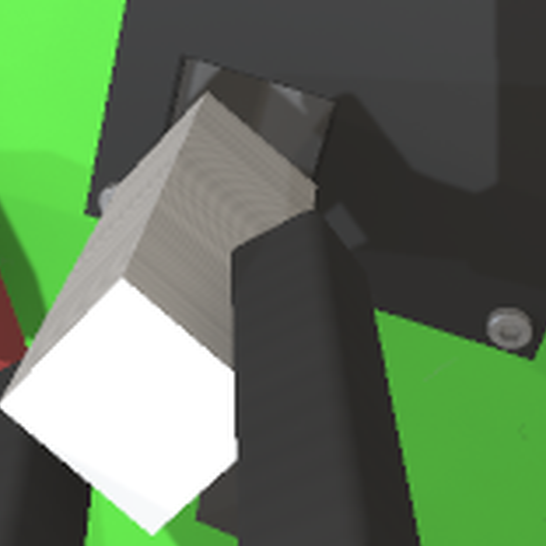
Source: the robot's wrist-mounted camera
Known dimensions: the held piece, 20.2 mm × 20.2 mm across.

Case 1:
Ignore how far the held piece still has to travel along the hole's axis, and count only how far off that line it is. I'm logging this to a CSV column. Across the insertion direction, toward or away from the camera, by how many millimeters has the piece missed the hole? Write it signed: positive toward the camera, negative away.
-1.2
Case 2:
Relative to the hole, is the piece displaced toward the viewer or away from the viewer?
Away from the viewer
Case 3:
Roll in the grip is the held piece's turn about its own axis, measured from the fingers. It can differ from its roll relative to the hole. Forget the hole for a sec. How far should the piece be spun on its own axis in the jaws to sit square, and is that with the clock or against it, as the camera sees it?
16.8 degrees with the clock
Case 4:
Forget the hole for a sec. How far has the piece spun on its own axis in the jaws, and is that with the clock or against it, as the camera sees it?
16.8 degrees against the clock
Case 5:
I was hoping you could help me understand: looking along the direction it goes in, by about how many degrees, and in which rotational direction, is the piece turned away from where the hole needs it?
26.5° clockwise
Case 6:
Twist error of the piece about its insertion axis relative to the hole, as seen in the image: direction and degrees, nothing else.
clockwise 26.5°
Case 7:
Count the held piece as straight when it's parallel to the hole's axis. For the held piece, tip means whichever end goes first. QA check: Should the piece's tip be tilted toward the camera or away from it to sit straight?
The tip should be tilted 8.6° toward the camera.
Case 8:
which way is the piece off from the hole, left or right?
left
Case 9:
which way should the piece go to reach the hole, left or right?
right
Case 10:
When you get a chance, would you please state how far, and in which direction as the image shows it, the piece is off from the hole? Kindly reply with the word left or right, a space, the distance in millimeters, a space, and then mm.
left 1.6 mm
